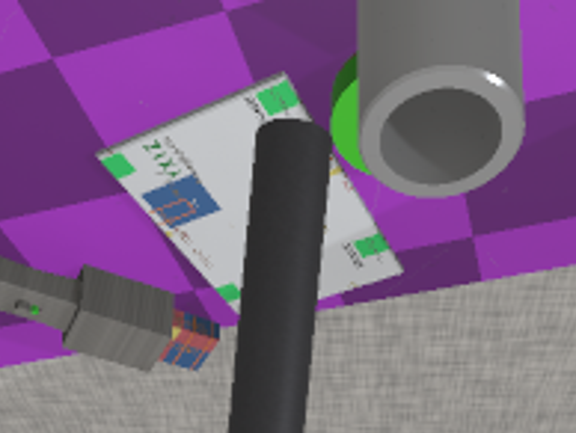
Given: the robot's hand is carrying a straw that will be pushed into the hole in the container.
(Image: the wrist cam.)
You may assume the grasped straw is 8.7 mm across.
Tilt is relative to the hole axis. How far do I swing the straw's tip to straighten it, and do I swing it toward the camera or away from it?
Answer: 17°, away from the camera
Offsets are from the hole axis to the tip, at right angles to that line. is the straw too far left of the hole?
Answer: yes
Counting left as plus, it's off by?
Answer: 17 mm
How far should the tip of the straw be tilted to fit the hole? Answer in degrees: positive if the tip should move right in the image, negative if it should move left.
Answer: -6°
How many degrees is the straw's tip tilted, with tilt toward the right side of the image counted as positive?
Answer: 6°
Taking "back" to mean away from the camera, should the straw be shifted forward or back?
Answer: back
